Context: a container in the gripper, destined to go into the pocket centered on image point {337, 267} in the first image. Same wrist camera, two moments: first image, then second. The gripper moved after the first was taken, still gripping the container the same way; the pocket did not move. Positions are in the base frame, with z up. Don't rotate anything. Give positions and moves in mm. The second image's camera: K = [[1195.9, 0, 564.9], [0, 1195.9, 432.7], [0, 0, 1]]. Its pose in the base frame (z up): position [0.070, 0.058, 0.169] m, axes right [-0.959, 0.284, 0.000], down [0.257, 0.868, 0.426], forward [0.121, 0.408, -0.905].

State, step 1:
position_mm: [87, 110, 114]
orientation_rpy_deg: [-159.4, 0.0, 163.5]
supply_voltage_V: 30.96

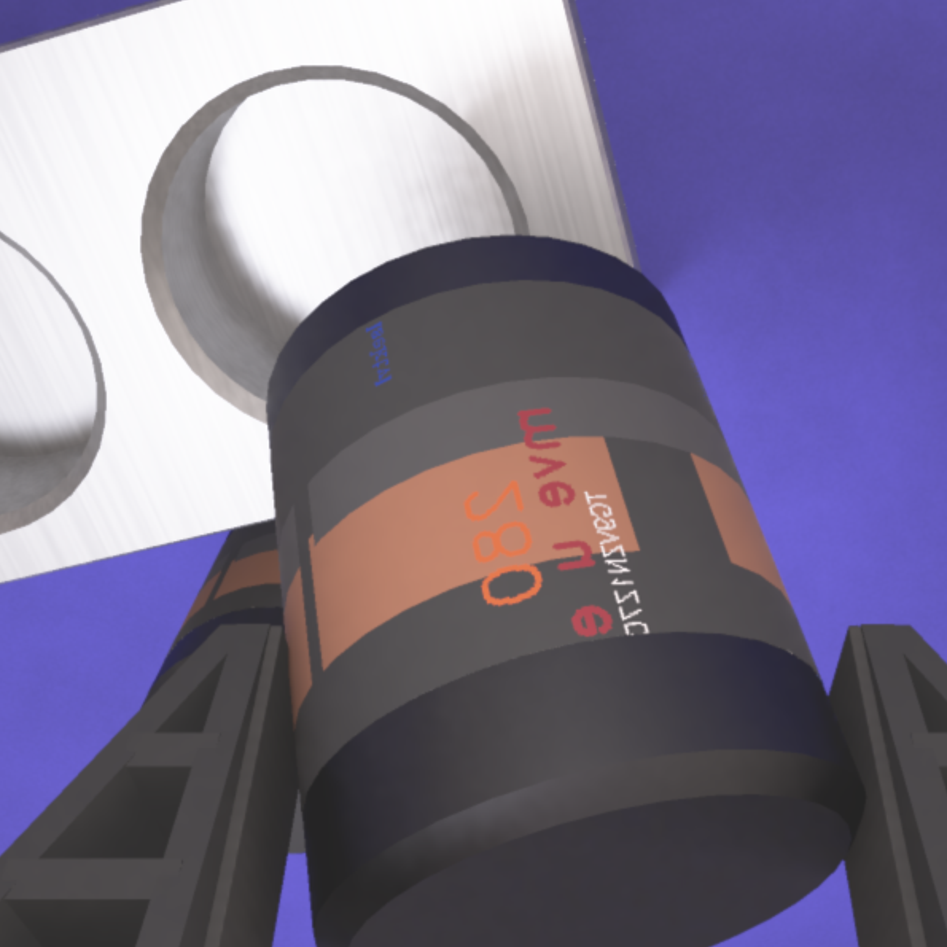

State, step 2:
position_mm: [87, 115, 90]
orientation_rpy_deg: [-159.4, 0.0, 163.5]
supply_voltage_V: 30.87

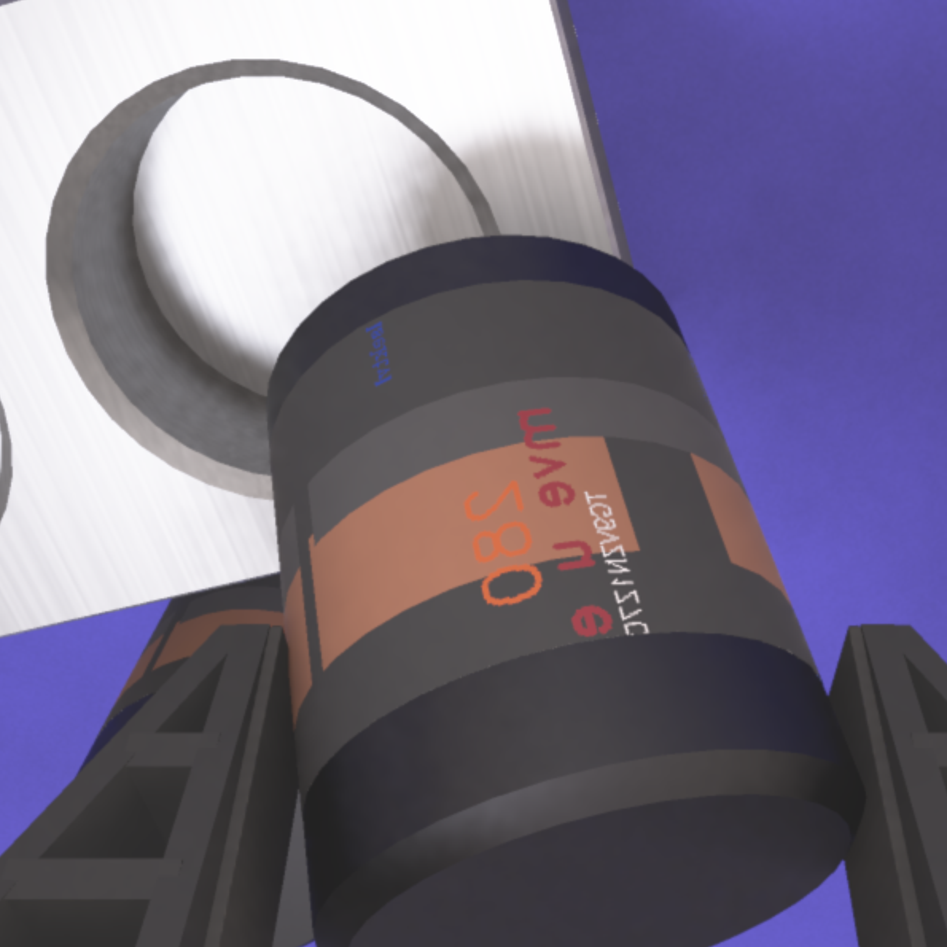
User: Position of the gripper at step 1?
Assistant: [87, 110, 114]
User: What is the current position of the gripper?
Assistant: [87, 115, 90]
